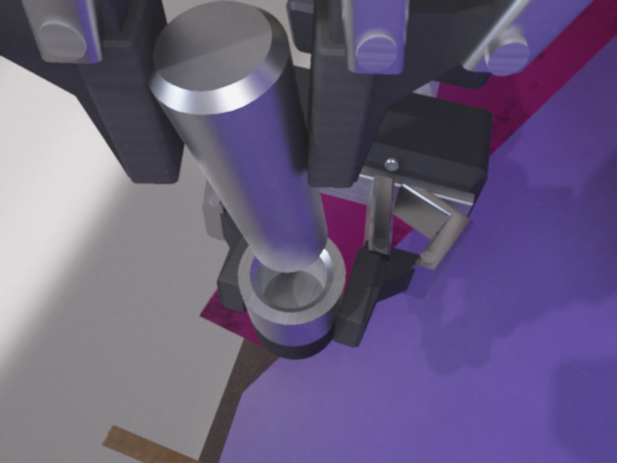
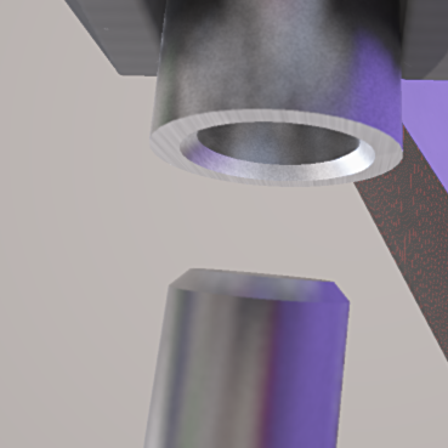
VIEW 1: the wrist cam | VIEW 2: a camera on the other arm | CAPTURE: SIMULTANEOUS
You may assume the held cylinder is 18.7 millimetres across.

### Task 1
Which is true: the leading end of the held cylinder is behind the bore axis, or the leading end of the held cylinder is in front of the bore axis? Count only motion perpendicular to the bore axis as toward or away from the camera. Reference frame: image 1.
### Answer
Behind
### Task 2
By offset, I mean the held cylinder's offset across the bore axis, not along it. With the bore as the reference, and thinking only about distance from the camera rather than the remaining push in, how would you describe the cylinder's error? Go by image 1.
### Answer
Further from the camera than the target
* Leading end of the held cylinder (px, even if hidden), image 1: (290, 238)
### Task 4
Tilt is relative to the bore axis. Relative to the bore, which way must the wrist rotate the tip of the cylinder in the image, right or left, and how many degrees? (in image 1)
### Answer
Left, 7 degrees
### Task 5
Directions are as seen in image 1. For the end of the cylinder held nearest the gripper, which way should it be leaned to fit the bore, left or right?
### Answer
right
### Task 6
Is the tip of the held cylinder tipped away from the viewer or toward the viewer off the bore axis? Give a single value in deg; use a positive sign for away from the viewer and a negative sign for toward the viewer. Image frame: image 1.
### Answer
+4
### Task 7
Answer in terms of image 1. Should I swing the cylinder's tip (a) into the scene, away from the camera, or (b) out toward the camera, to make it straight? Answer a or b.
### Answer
b
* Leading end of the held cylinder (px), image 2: (263, 274)
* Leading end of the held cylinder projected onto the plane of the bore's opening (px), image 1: (292, 262)
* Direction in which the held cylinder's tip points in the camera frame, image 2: [0.09, -0.98, 0.20]
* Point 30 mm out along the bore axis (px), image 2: (265, 438)
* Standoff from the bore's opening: 14 mm
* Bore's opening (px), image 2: (279, 156)
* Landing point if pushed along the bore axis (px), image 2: (270, 148)
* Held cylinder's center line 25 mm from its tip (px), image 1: (270, 188)
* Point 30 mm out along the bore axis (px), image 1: (286, 215)
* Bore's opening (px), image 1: (291, 272)
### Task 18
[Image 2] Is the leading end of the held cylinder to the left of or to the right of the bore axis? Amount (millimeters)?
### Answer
Left, 1 mm
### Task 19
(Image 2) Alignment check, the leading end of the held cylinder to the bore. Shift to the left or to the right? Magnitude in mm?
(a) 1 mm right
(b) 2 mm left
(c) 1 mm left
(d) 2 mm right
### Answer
a
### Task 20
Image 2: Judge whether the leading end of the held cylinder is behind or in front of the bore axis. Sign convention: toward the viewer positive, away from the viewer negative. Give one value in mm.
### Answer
+3
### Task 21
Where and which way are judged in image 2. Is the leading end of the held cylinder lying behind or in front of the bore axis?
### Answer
In front
